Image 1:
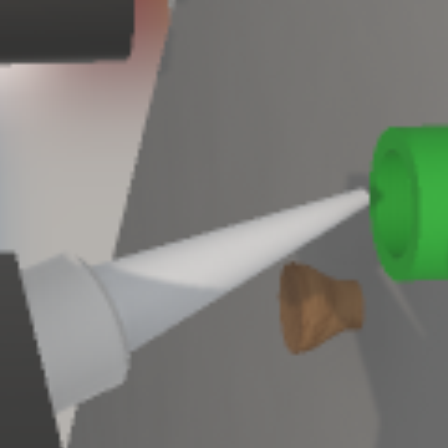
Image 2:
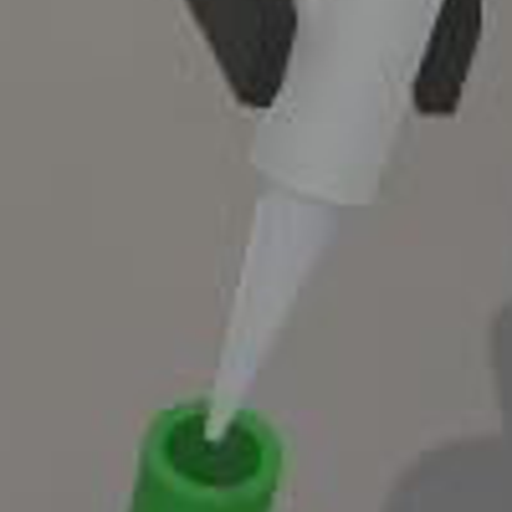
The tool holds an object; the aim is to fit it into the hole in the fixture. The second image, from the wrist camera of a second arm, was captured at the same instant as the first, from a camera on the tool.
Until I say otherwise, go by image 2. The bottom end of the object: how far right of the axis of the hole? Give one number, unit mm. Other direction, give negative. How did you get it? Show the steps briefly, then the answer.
Tip at (212, 437), hole at (213, 450)
Gap along the axis ≈ 3.1 mm
Pushed straight in, it lands at (207, 454)
Its miss has a component of 4.4 px left
Scale that way ≈ 8.27 px/mm
Offset = 4.4 / 8.27 = 0.5 mm
Answer: -0.5
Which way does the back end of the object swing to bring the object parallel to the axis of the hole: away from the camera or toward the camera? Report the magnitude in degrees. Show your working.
If it were straight, the object would be seen about 44° from end-on
It's seen about 66° from end-on
Its back end leans 66 - 44 = 22° away from the camera, so its tip points toward the camera
Answer: toward, 22 deg
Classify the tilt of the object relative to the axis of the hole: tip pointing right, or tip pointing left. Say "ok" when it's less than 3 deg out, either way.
left
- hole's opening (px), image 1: (393, 204)
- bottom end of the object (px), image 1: (364, 196)
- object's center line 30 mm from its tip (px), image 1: (129, 301)
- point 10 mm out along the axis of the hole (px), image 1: (304, 207)
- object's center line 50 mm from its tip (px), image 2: (354, 55)
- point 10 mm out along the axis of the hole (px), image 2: (227, 394)
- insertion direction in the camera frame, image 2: [-0.11, 0.87, 0.49]
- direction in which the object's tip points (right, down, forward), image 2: [-0.30, 0.94, 0.14]
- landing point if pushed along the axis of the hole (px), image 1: (392, 195)
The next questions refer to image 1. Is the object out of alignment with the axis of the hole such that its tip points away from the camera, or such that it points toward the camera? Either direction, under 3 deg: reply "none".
away
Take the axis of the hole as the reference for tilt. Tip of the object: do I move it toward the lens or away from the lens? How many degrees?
Toward the lens, 14°
